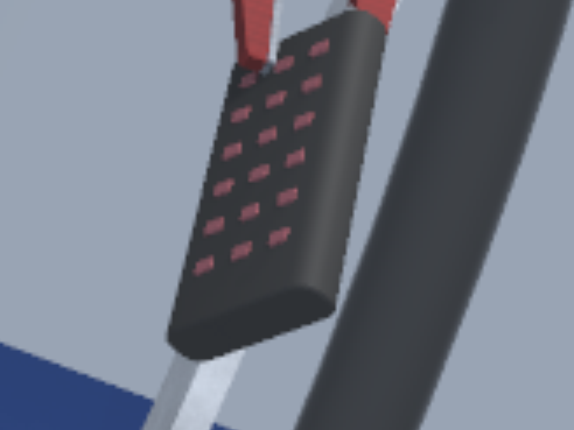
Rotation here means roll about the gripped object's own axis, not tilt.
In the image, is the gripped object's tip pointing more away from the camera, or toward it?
Toward
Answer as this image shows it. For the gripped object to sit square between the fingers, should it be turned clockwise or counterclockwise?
Counterclockwise
